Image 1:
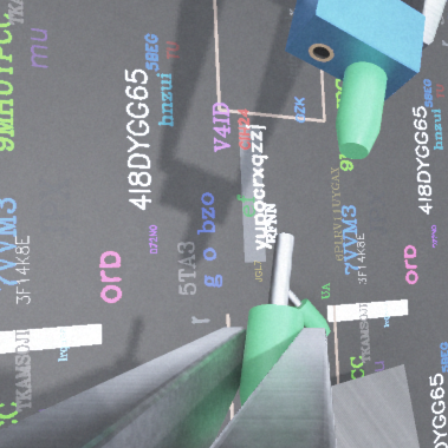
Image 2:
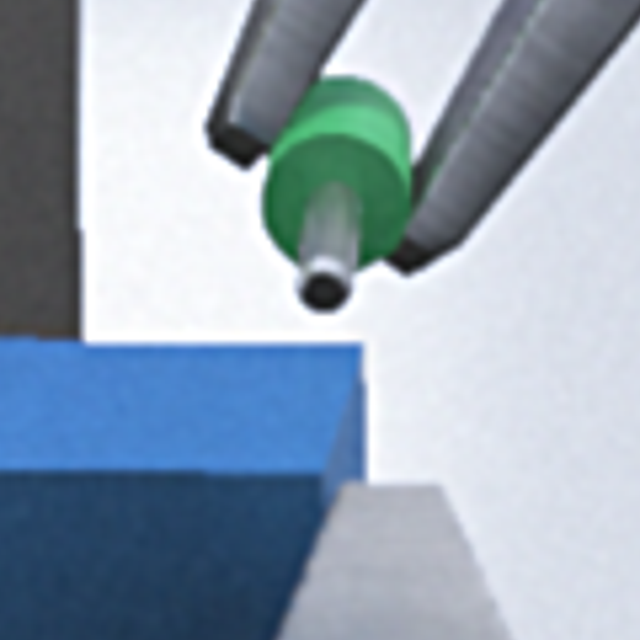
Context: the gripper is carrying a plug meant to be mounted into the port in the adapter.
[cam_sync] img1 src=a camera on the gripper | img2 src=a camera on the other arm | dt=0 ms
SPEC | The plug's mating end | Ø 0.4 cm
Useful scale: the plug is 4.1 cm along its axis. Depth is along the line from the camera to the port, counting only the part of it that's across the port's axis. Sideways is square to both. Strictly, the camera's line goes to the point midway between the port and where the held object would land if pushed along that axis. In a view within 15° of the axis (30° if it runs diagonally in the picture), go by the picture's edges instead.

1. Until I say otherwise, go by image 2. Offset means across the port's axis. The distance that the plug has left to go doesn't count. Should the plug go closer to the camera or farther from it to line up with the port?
Closer
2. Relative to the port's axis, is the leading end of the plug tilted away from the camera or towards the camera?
Away
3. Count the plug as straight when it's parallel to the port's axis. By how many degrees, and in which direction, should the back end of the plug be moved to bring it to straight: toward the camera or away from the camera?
3°, away from the camera
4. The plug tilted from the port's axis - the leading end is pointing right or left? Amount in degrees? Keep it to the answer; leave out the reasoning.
Right, 5 deg
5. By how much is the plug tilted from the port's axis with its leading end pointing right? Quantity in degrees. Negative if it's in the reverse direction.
5
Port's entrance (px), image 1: (321,52)
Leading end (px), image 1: (285,234)
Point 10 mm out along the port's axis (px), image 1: (314,84)
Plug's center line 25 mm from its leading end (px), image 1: (273,348)
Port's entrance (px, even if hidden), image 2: (221,547)
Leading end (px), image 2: (323,290)
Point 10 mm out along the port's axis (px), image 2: (249,478)
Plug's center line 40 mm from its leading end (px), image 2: (345,120)
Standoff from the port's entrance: 0.0500 m
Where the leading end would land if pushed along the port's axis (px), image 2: (211,563)
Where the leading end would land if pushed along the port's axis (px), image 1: (321,55)
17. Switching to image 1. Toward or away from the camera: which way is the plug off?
Away from the camera
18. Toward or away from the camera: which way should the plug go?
Toward the camera
